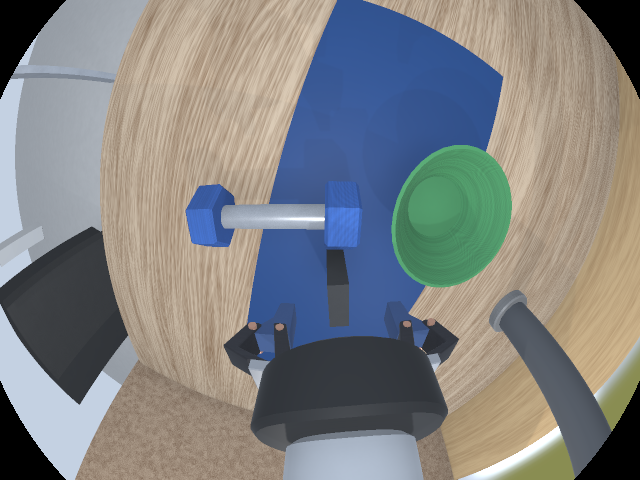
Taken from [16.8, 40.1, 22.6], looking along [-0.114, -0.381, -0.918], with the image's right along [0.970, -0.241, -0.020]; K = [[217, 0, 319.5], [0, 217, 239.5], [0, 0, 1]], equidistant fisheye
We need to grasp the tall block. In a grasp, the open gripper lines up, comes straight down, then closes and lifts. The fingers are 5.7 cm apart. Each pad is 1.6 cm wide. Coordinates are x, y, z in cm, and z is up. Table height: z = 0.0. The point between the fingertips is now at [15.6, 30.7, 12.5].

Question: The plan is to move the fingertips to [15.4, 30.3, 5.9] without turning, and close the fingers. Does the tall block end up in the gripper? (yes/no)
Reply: yes
